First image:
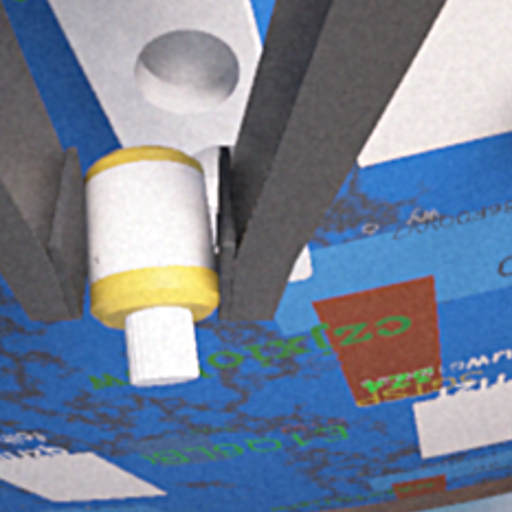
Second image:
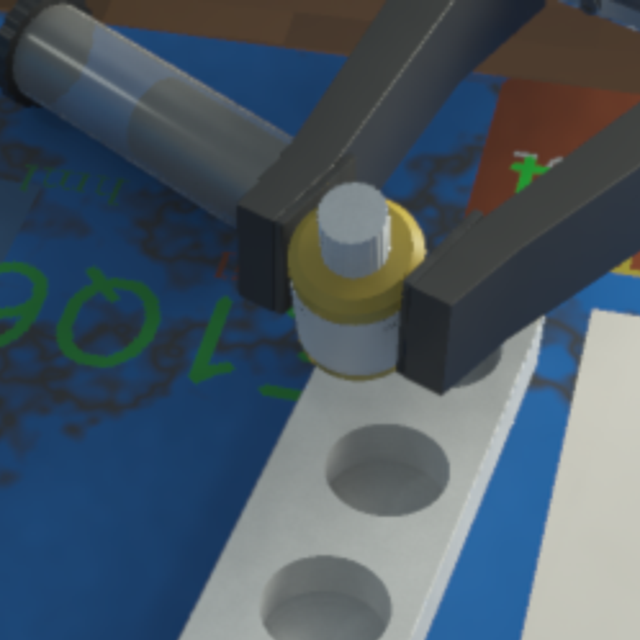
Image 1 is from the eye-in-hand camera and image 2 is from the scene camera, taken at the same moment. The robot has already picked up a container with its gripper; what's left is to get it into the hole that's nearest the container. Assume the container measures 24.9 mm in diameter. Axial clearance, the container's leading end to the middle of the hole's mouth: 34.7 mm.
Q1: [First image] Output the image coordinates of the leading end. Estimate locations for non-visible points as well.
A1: [143, 170]
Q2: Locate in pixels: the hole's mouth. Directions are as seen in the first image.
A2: [187, 73]
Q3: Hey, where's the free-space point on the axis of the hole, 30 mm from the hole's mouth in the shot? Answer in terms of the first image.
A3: [186, 157]
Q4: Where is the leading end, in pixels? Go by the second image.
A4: [361, 329]
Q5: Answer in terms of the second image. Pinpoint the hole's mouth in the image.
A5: [387, 469]
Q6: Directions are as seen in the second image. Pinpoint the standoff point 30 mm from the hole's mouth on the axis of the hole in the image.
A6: [394, 367]
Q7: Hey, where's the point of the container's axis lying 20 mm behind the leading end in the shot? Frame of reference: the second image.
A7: [357, 278]
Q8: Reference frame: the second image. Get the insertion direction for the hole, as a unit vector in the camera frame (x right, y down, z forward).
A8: [0.06, 0.60, 0.79]
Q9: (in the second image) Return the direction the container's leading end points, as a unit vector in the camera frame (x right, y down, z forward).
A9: [0.15, 0.33, 0.93]
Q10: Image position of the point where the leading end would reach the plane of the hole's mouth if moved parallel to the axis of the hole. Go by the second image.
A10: [355, 448]
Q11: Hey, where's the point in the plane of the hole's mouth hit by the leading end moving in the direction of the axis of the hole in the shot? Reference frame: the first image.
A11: [151, 70]
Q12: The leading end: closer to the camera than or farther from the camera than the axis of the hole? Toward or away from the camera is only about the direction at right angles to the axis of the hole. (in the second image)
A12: Farther
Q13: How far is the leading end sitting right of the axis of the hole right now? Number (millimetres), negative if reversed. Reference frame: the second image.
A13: -7.0
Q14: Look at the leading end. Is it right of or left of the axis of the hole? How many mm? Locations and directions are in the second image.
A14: 7.0 mm left
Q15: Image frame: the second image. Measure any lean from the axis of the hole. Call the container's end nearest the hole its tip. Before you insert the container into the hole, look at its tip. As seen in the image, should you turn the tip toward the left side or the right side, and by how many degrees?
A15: The left side, 3.3 degrees
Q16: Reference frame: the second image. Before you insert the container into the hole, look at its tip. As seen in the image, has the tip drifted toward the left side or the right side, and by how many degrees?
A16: The right side, 3.3 degrees
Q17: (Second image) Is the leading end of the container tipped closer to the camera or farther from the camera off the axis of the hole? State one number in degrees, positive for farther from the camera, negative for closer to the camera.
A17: 18.3
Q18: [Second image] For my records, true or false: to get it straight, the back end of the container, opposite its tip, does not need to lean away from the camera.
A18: False
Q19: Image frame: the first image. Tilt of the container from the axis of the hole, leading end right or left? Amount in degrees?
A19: 7.9 degrees left
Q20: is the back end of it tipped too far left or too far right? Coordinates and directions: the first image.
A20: right
